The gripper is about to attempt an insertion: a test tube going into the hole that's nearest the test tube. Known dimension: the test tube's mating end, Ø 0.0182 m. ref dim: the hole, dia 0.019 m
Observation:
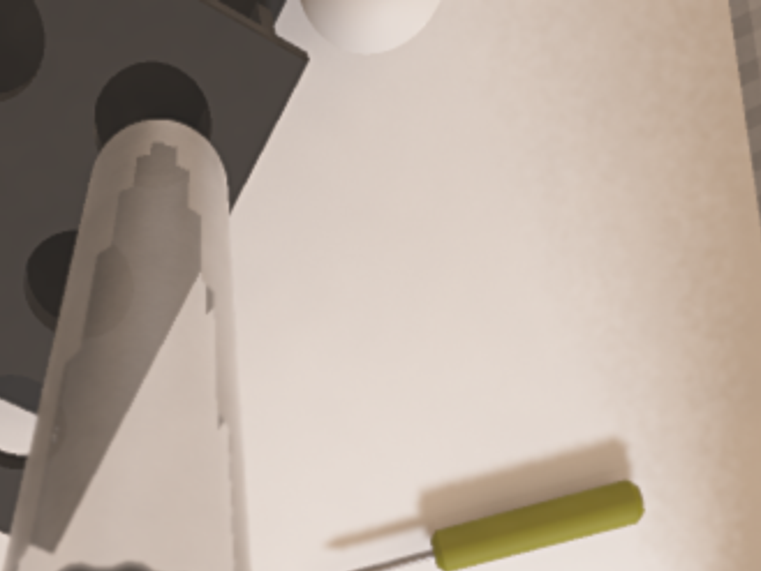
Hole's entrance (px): (152, 126)
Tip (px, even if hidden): (158, 190)
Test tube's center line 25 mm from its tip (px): (153, 255)
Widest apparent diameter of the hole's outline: 127 px
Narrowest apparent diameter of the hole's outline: 119 px
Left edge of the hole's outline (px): (92, 126)
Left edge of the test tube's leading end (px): (97, 190)
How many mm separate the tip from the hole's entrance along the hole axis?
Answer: Unclear from nearly end-on: probably 22 to 45 mm. A look from the side would settle it.
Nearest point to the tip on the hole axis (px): (144, 207)
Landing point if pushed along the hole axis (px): (164, 111)
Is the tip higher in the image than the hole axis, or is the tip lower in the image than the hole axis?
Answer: Higher
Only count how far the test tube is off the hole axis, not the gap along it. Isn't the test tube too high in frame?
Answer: Yes
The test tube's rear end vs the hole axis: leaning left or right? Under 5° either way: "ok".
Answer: ok
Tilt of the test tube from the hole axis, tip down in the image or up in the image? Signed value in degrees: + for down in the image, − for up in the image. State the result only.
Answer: 0.0
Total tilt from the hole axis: 0.2°
